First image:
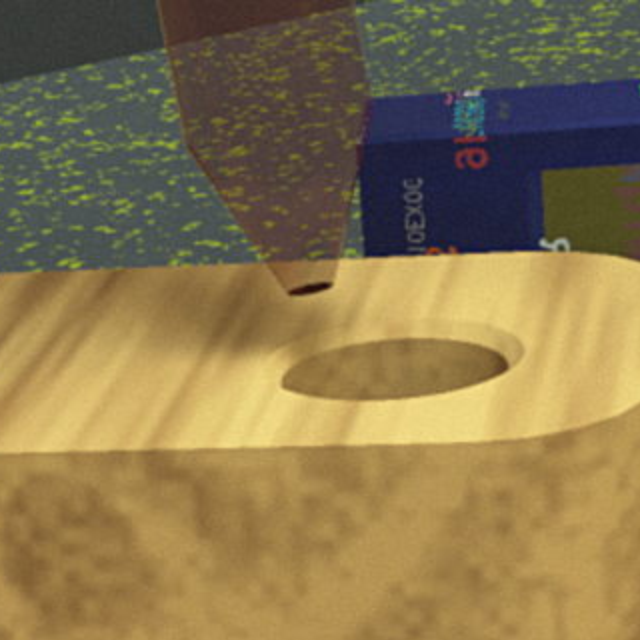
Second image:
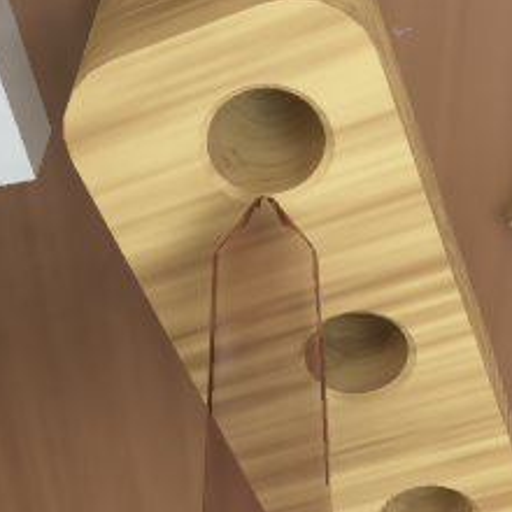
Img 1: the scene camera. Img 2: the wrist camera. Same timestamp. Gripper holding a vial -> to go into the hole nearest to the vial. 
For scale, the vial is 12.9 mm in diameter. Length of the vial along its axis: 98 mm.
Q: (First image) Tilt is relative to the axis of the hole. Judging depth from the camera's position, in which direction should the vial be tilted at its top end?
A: Toward the camera's position

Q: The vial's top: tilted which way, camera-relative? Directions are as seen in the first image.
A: Away from the camera.

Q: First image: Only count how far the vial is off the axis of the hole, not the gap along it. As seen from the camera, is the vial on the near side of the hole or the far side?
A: far

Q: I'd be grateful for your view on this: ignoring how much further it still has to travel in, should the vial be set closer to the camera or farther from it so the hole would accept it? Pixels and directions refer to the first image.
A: closer

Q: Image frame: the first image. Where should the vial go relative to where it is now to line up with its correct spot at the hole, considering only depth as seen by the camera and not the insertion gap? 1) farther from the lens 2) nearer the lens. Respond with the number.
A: 2

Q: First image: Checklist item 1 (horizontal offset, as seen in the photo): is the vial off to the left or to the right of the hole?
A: Left

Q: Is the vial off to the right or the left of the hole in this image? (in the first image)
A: The left

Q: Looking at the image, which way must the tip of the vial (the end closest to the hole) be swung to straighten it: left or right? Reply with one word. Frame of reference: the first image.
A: left
